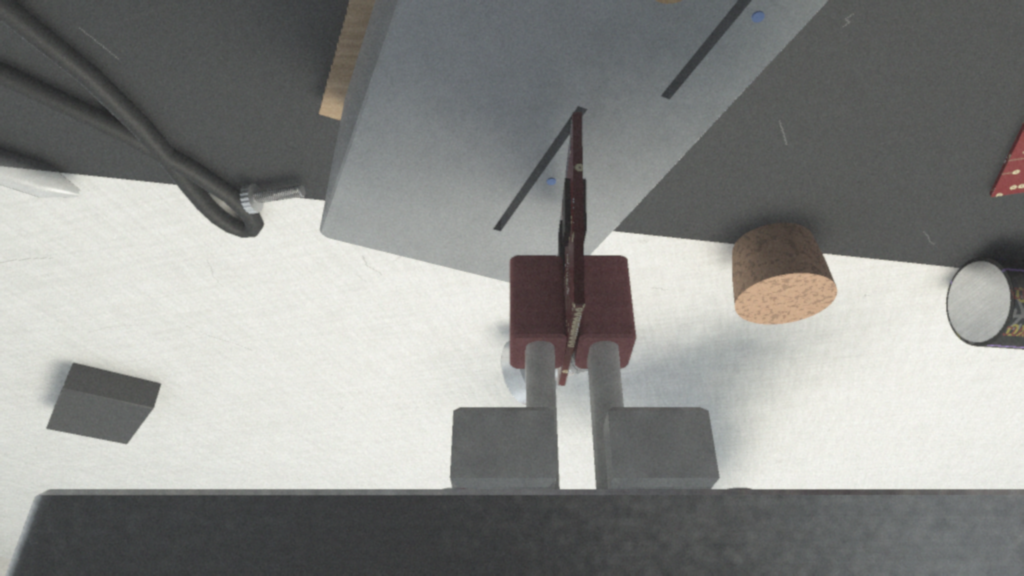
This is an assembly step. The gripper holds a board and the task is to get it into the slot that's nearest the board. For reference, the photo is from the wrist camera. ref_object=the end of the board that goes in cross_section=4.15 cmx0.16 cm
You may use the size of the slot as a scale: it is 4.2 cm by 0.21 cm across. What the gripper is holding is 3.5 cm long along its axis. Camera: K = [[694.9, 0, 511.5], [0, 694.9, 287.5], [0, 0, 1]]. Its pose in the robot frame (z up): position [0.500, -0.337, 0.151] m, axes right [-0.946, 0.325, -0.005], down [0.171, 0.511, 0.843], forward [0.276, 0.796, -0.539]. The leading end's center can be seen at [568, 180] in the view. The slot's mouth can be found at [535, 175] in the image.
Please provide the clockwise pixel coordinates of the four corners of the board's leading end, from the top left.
[572, 111], [582, 111], [565, 231], [558, 231]
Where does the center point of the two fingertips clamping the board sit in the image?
[566, 273]
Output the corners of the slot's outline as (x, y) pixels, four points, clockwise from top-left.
[578, 105], [587, 109], [500, 231], [492, 229]
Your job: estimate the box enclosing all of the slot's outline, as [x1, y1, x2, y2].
[492, 105, 587, 231]
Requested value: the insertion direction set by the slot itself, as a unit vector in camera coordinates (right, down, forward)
[0.01, -0.84, 0.54]
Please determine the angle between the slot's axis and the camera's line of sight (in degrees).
48.3
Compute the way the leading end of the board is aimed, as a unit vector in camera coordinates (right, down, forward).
[0.03, -0.91, 0.41]
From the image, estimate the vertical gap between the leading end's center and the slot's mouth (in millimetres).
9
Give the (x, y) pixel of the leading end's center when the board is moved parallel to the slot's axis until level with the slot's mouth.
[566, 144]
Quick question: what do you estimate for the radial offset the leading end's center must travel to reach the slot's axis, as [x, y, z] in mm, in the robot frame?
[8.8, 6.9, 0.0]
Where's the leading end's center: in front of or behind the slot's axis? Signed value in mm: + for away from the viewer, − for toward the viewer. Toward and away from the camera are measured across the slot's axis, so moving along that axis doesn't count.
-9
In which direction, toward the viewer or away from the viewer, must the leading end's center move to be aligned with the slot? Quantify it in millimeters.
9 mm away
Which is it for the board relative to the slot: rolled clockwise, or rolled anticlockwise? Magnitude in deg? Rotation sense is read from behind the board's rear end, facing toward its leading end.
23.9 degrees anticlockwise
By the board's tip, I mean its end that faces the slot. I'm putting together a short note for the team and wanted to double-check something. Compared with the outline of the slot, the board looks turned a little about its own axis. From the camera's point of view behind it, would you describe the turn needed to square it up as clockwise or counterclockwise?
Clockwise
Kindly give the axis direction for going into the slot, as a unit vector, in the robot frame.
[0.00, 0.00, -1.00]
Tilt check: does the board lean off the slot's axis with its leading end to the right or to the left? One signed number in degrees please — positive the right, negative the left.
+2.1
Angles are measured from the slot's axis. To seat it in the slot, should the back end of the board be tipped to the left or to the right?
right
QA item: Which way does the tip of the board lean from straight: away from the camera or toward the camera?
The tip leans 8.1° toward the camera.
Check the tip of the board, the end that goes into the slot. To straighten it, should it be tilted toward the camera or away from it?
Away from it
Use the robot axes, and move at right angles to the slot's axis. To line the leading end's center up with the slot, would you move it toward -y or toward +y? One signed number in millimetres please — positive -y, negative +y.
-7
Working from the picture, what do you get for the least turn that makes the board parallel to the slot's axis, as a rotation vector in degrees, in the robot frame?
[7, -4, 0]
